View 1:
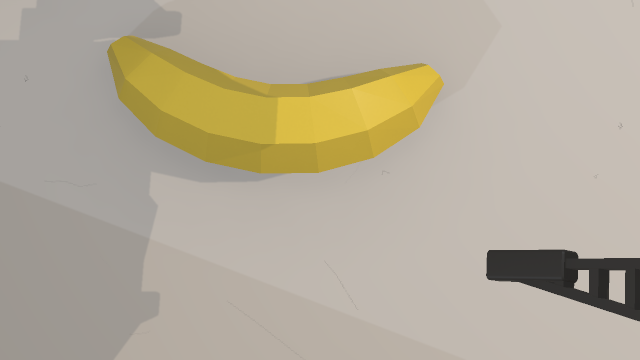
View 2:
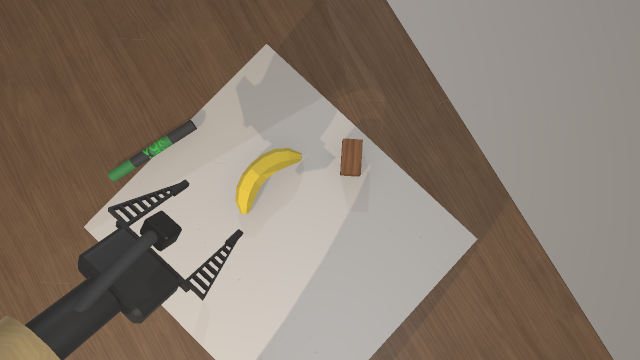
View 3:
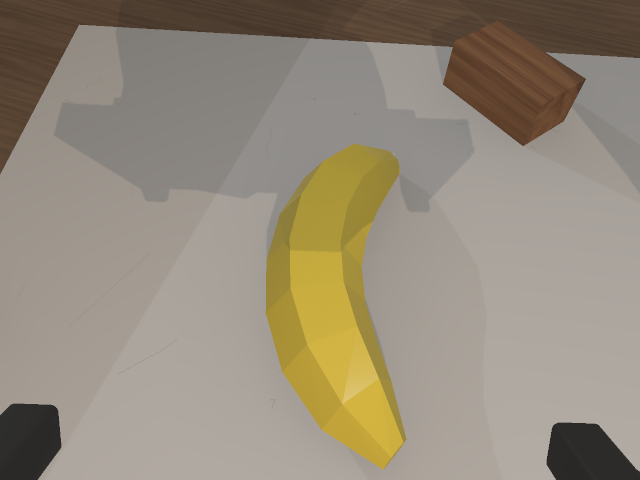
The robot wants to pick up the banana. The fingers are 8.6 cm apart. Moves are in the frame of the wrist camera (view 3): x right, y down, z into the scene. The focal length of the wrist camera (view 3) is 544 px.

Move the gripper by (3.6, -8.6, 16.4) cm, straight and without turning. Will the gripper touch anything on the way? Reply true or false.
true

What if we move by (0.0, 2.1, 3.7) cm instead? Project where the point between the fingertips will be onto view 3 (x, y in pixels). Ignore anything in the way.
(309, 465)

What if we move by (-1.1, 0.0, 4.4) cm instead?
(266, 374)

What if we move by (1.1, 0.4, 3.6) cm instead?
(356, 400)

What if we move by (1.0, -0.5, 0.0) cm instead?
(360, 407)

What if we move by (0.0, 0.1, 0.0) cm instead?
(305, 438)

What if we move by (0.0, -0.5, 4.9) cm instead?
(311, 349)
